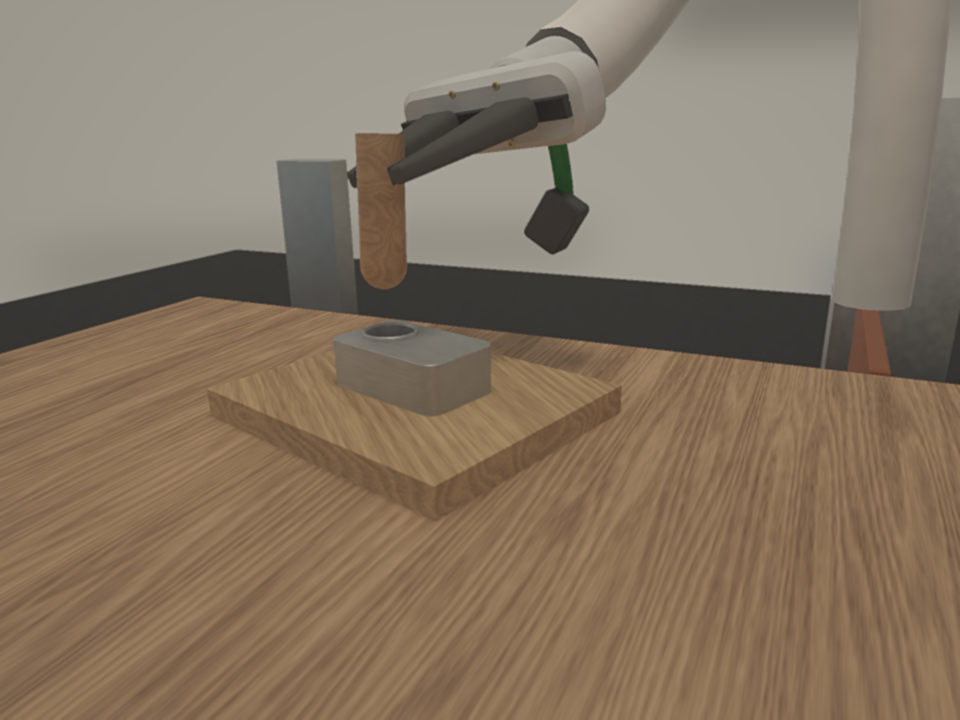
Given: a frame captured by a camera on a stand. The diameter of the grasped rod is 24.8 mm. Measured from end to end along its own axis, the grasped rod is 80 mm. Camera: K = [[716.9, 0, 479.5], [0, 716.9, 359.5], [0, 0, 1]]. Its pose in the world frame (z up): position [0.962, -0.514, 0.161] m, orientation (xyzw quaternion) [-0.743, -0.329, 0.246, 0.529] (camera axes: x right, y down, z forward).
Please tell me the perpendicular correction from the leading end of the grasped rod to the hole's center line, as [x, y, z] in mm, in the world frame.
[1.4, 1.1, 0.0]
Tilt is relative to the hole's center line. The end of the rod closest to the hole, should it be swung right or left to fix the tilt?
It should be swung right.
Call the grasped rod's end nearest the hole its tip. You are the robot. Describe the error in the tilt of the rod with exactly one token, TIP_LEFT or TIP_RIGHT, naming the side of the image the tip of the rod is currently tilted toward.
TIP_LEFT
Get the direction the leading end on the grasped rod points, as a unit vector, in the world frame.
[0.01, -0.04, -1.00]
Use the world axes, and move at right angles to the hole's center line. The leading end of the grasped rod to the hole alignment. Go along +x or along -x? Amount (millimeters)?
+x, 1 mm
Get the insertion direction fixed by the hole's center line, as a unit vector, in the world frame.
[0.00, 0.00, -1.00]
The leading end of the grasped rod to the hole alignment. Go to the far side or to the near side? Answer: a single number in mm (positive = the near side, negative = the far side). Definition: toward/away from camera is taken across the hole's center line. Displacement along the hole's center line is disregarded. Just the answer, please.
+1
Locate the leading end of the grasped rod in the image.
(384, 288)
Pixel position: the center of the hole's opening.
(390, 329)
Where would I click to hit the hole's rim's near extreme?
(390, 336)
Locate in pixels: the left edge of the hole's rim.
(365, 331)
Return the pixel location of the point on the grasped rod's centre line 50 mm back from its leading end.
(381, 193)
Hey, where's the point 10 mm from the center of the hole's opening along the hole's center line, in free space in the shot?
(389, 312)
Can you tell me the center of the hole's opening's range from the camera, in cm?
39.9 cm
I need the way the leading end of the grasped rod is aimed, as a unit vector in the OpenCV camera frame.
[-0.01, 0.96, 0.29]
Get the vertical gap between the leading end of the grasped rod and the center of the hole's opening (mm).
23 mm
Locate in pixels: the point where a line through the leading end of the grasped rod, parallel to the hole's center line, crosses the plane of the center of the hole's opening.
(387, 329)
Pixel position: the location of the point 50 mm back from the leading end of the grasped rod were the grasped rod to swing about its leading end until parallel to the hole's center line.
(378, 193)
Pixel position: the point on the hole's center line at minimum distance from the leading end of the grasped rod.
(387, 288)
